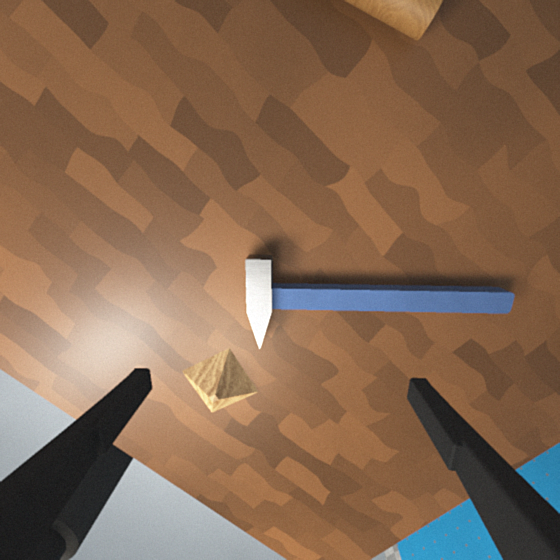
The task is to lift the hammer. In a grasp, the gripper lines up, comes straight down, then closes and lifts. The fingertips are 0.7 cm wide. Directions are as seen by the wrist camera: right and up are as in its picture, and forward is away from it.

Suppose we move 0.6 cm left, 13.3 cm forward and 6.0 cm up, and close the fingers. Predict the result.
It's held firmly, and lifts cleanly.

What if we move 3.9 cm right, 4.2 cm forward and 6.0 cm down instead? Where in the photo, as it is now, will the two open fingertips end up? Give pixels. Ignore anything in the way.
(255, 459) and (443, 467)

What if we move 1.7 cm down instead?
(151, 419) and (407, 430)

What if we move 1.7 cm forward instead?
(168, 365) and (390, 373)

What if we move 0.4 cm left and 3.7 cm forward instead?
(177, 354) and (368, 360)

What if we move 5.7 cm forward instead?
(194, 344) and (364, 350)

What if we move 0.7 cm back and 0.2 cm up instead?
(143, 378) and (416, 388)

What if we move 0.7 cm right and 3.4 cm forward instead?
(194, 355) and (390, 362)

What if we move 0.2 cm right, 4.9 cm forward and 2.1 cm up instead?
(193, 313) and (371, 318)
